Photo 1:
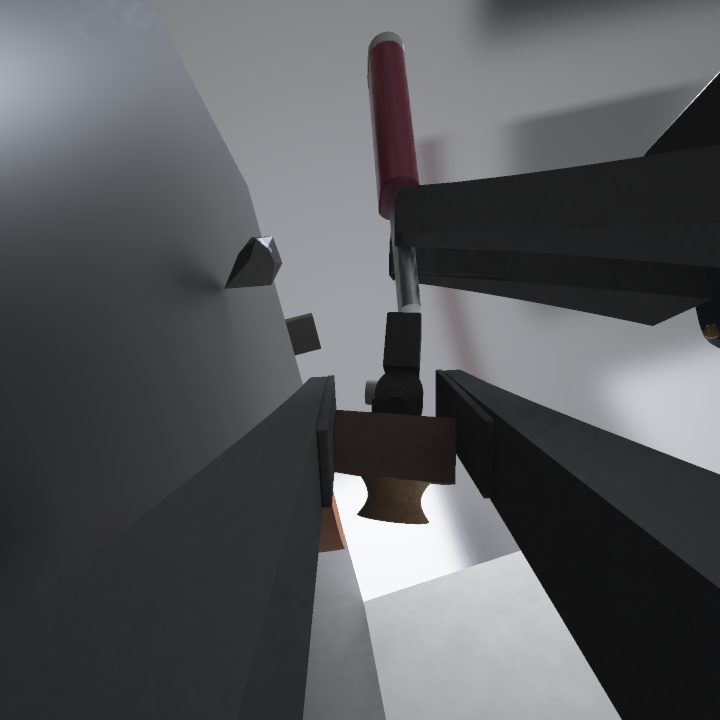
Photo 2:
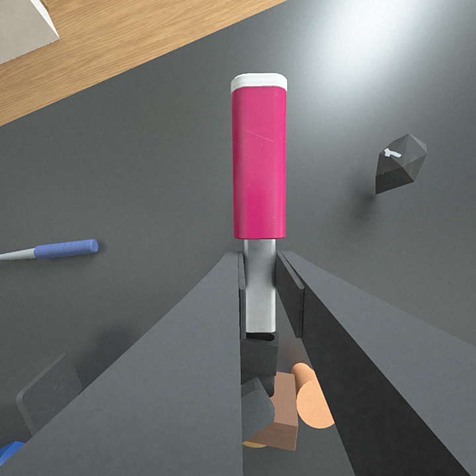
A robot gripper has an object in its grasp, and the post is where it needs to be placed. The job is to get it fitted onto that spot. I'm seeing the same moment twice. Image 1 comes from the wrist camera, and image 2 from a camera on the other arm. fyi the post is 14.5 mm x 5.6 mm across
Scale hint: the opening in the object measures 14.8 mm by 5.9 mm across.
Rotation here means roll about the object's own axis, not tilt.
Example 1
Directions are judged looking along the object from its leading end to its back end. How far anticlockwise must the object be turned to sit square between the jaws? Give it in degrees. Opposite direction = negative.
9.1
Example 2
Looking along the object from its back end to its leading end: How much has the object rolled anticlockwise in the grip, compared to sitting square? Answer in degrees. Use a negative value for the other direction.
9.1
